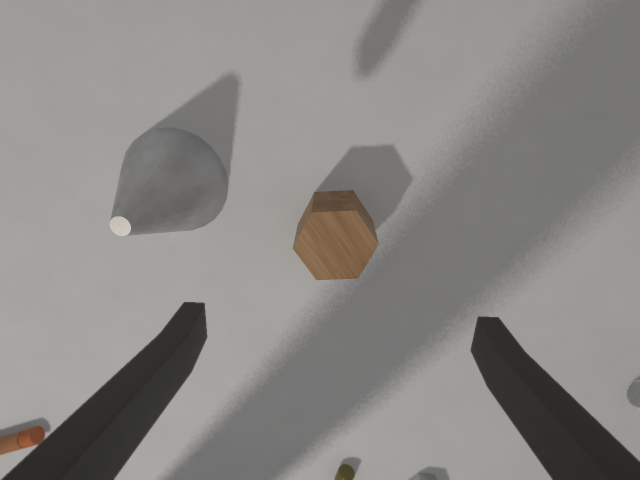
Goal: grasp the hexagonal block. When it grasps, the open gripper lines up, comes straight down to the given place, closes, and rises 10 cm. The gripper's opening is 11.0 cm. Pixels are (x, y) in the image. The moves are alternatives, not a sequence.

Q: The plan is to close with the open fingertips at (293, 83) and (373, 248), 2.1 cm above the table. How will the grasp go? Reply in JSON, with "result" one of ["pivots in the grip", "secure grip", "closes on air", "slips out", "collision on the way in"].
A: {"result": "collision on the way in"}

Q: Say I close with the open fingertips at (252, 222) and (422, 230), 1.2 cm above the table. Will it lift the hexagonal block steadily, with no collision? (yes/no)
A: yes

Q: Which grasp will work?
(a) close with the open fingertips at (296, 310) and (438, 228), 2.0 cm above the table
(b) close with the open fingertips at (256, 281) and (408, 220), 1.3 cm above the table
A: (b)
